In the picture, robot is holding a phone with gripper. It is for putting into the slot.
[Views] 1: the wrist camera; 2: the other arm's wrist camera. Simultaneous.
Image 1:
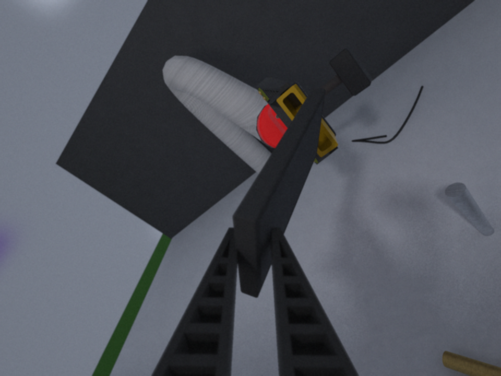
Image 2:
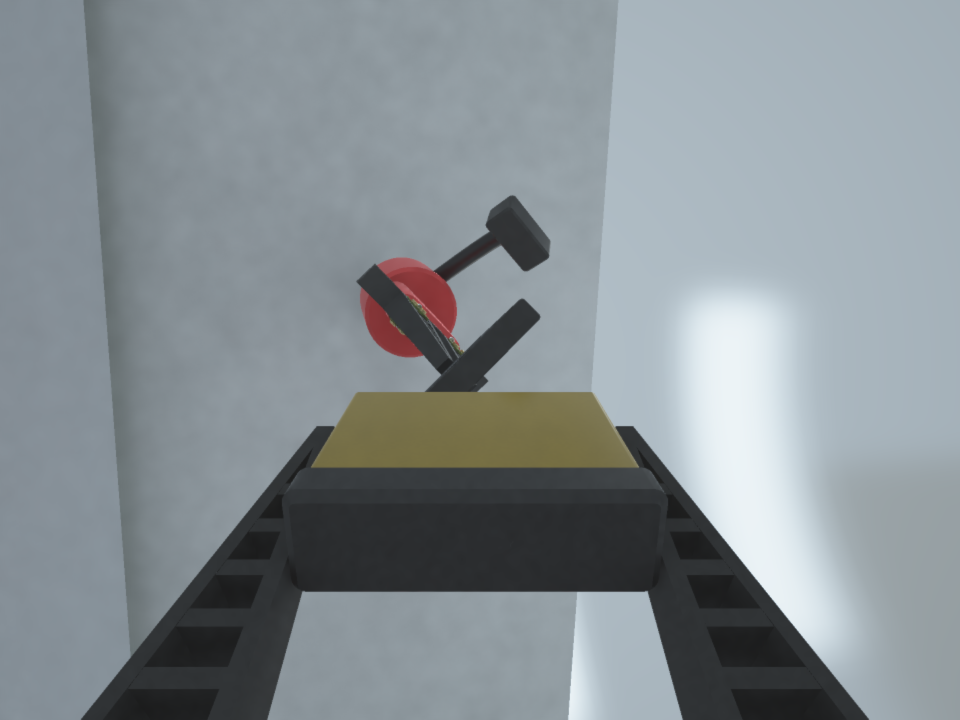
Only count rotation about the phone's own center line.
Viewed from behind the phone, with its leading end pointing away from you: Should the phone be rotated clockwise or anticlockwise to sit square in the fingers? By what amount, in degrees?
clockwise, 2°
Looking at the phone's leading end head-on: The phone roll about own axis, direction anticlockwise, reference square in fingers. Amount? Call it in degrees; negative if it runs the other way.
-2
